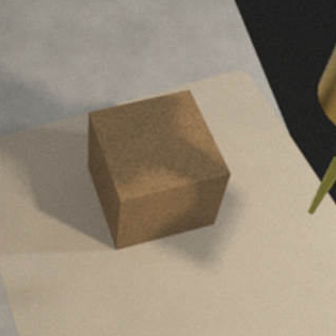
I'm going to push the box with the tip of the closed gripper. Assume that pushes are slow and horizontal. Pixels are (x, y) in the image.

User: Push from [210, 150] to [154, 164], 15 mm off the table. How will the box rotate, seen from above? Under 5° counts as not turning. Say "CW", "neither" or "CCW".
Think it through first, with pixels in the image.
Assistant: In the image, it goes mostly left.
The center of mass is at [152, 169]. Projected to the push's height, it's at [150, 186].
The push's line passes above the center of mass.
Pushing left, above the center of mass, turns it counterclockwise.
Answer: CCW
